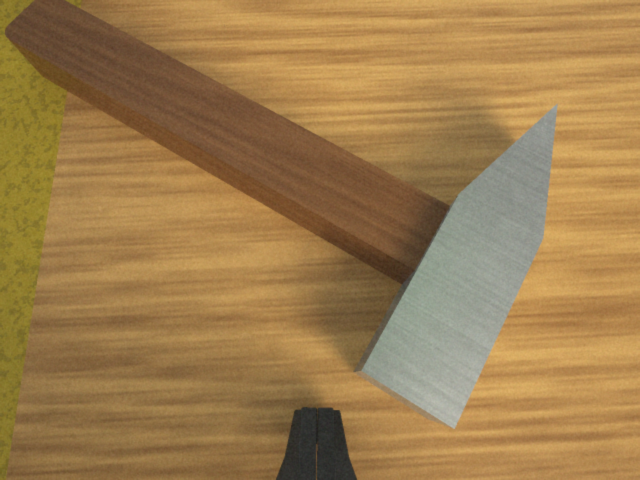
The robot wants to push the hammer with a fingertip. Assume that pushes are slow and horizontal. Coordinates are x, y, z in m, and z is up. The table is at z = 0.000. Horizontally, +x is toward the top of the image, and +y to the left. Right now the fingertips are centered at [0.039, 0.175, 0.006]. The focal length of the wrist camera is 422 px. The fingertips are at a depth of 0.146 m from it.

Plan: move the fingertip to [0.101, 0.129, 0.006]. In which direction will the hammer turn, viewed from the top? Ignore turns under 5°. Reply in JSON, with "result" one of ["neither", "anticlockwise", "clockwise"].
{"result": "neither"}

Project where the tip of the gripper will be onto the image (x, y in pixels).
[432, 255]

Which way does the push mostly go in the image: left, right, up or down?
up

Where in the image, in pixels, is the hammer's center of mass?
[434, 259]

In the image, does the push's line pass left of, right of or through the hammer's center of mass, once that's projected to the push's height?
Through it

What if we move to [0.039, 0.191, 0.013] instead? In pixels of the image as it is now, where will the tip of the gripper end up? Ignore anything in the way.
[267, 427]
